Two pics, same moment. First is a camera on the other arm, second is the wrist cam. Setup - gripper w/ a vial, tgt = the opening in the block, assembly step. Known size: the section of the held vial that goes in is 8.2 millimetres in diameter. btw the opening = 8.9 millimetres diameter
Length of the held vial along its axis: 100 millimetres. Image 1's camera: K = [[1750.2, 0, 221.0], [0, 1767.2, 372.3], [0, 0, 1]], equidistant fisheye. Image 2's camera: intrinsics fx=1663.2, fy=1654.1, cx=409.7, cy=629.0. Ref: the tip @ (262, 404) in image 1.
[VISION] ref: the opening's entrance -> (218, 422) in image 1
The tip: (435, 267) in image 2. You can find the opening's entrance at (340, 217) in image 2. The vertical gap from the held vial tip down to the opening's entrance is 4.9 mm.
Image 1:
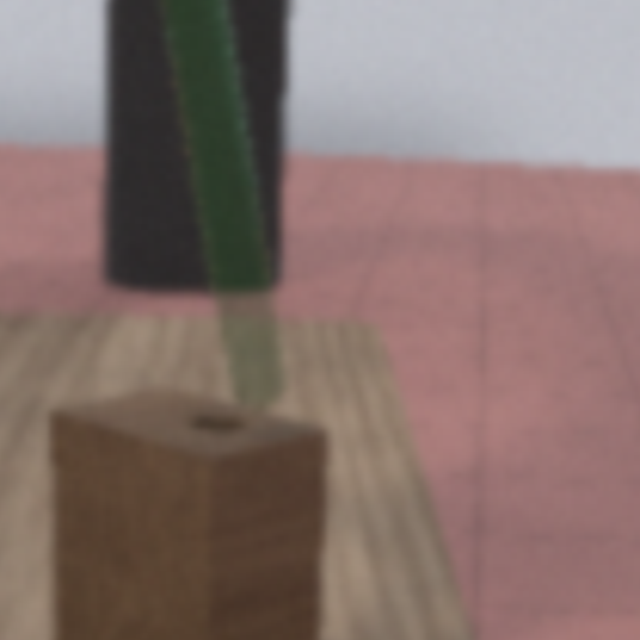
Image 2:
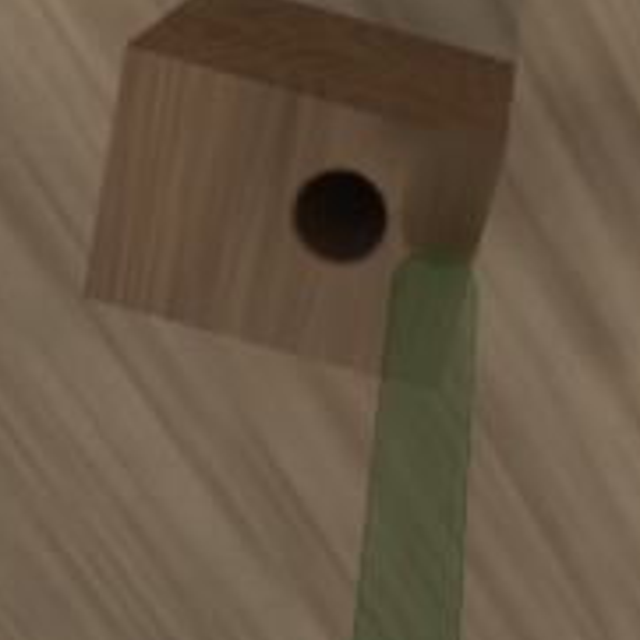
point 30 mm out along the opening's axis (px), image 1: (222, 226)
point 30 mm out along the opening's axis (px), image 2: (297, 314)
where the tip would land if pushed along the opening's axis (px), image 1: (261, 436)
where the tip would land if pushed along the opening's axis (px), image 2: (439, 253)
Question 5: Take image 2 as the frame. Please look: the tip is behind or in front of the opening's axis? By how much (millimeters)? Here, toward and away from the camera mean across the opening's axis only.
0 mm
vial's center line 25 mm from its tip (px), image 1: (236, 254)
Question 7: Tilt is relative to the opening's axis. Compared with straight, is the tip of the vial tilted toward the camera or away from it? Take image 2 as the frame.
The tip is tilted 20° toward the camera.
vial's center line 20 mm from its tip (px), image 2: (424, 411)
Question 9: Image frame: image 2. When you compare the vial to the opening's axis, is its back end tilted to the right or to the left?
right
